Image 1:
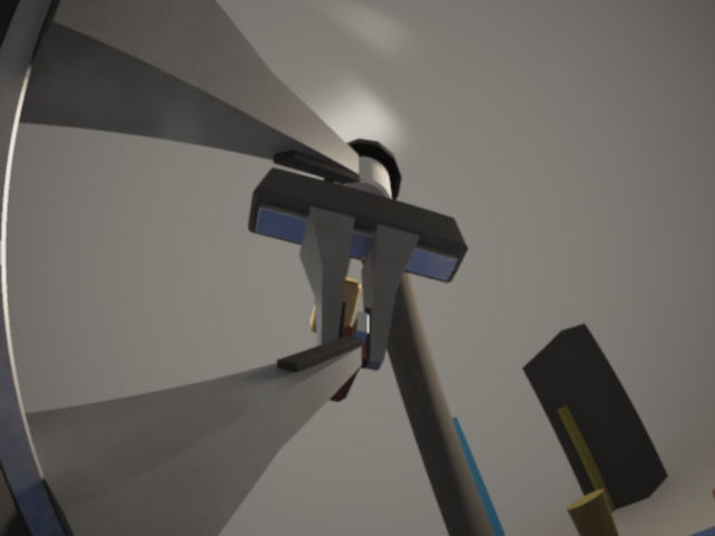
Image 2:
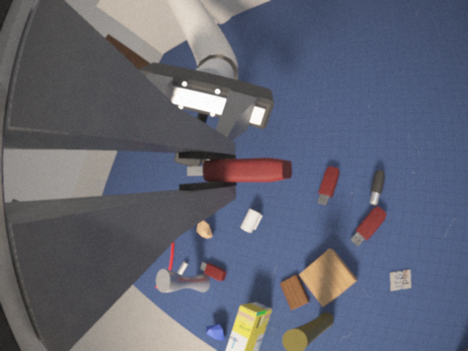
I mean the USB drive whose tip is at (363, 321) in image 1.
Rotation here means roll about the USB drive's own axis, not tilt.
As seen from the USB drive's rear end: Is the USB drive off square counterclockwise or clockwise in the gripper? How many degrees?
0°
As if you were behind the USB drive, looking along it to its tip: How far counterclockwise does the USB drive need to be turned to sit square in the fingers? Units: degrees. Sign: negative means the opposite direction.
0
